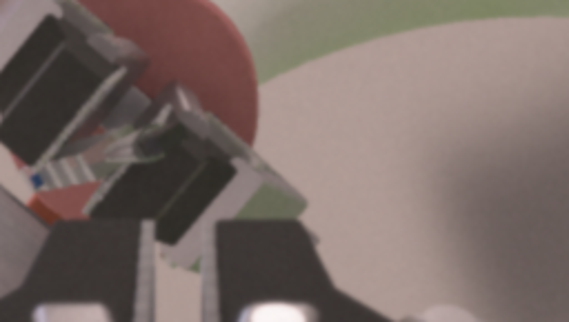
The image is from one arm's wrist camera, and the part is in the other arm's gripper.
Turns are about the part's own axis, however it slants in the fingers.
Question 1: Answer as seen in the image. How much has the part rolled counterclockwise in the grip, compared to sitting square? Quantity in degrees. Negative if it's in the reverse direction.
-18
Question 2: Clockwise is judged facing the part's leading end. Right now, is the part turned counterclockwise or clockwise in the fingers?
Clockwise
